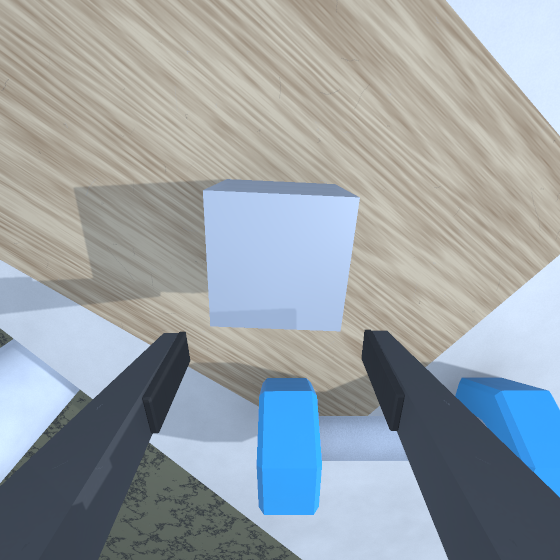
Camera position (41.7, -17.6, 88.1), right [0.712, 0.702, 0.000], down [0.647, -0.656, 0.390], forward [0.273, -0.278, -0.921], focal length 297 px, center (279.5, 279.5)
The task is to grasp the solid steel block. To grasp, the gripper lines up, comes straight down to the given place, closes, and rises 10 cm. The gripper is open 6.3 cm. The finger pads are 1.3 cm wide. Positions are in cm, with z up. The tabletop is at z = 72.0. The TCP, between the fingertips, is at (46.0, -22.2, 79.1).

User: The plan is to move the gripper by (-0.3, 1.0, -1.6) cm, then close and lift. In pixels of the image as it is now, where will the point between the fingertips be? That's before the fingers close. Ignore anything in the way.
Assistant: (288, 302)

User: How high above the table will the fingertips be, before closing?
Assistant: 5.5 cm

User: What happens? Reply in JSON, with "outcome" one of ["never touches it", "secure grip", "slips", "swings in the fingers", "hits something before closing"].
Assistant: {"outcome": "never touches it"}
